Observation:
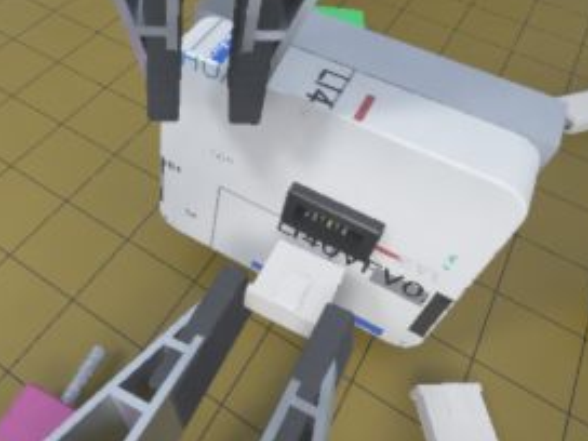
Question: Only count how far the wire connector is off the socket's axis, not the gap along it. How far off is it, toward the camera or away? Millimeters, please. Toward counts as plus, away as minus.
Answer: -5.4 mm

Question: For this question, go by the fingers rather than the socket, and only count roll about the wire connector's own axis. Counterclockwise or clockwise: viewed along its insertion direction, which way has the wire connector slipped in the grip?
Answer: It has slipped clockwise in the grip.

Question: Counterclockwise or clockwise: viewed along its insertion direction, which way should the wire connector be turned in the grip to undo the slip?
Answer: It should be turned counterclockwise in the grip.
